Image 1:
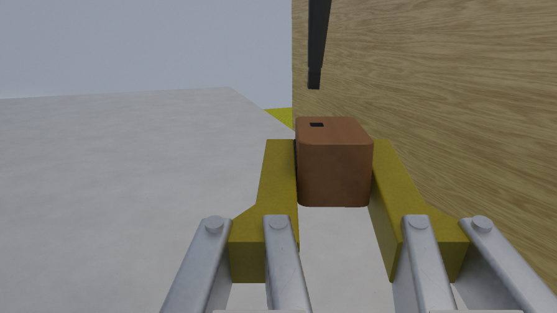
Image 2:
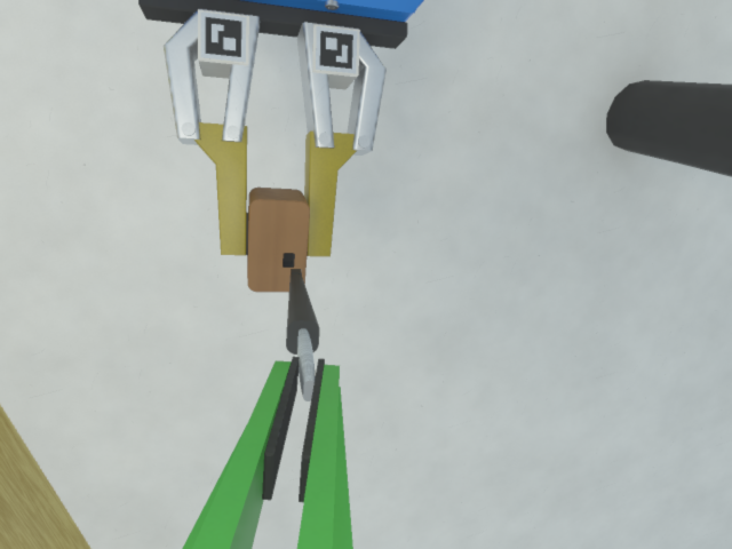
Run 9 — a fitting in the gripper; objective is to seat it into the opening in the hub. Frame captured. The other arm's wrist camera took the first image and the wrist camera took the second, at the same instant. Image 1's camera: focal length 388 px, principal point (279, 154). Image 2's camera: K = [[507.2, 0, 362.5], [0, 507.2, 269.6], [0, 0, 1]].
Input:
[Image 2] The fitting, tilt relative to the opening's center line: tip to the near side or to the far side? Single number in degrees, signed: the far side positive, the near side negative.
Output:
1
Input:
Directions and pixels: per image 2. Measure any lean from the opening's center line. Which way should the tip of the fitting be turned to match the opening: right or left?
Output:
Left
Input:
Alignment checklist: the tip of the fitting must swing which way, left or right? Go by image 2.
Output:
left
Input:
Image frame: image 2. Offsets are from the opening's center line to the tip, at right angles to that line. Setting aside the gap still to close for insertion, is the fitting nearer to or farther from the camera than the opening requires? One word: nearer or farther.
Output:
farther
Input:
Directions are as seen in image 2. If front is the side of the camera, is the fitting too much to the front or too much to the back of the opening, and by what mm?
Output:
Too much to the back, 1.4 mm.
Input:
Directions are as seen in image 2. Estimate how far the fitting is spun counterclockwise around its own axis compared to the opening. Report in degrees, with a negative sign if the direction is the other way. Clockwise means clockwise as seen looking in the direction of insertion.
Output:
1
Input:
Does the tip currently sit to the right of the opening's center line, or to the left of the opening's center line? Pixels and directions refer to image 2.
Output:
right
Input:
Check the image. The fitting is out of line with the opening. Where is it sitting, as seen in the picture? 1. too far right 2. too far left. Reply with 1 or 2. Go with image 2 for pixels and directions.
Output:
1
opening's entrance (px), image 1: (316, 124)
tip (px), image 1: (313, 88)
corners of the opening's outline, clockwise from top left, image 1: (309, 122), (322, 122), (324, 126), (310, 126)
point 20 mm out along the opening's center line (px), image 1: (318, 62)
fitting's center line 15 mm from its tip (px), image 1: (316, 39)
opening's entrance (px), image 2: (288, 260)
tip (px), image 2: (295, 275)
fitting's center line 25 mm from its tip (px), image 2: (299, 306)
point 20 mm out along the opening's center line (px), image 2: (293, 281)
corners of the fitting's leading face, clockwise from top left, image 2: (290, 268), (301, 268), (300, 282), (289, 281)
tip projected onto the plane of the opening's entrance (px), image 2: (292, 263)
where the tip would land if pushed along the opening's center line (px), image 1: (312, 123)
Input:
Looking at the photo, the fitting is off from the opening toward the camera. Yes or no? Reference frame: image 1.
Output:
No
